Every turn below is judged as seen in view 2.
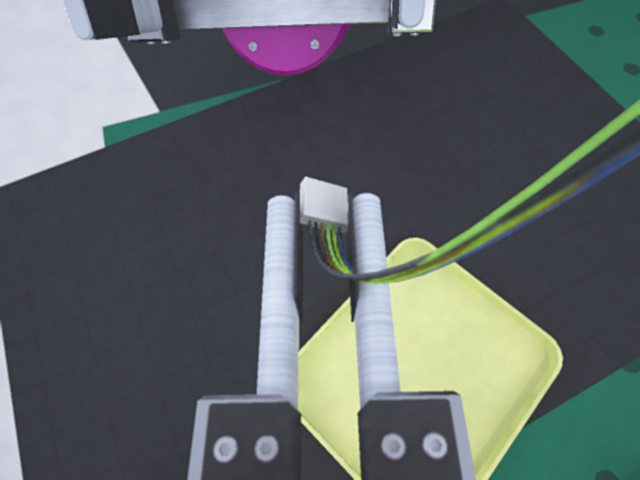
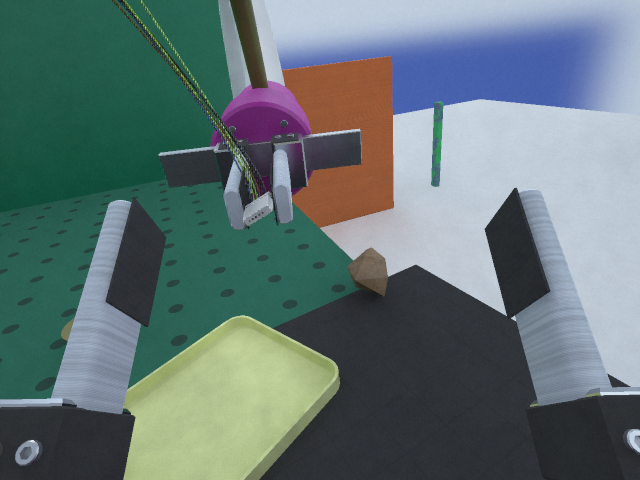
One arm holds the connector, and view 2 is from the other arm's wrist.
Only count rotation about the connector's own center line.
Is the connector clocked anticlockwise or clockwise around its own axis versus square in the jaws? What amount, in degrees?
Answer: anticlockwise, 27°
